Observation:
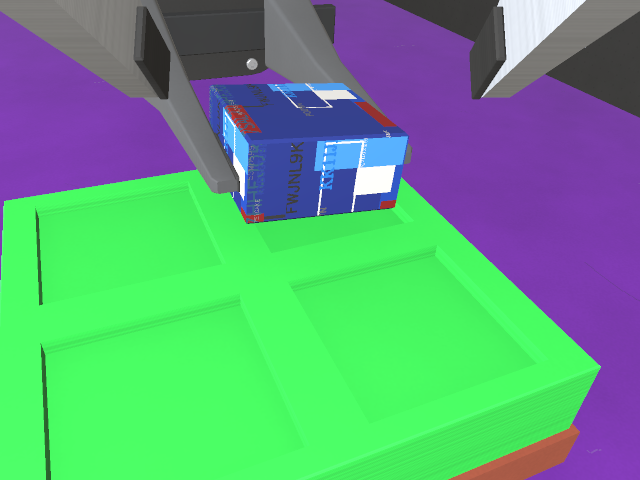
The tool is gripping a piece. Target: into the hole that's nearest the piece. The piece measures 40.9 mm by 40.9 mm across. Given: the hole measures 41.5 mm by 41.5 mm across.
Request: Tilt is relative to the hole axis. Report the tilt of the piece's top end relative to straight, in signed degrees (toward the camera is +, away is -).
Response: -4°
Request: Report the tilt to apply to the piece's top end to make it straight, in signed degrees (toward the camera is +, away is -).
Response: +4°
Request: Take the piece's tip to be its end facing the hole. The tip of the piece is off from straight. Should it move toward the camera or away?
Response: away
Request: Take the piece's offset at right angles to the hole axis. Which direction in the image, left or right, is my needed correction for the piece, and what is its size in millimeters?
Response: Right, 5.4 mm
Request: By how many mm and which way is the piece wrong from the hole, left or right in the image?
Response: 5.4 mm left
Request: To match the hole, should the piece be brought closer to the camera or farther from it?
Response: Farther
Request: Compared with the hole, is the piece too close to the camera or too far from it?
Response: Too close
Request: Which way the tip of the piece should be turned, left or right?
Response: It should be turned to the right.
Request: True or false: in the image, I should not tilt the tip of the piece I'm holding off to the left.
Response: True
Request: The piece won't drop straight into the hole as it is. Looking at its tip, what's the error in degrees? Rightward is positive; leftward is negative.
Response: -4°
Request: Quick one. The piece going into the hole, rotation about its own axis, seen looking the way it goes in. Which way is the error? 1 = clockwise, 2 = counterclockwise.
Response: 1
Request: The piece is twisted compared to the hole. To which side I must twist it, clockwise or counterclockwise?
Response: Counterclockwise
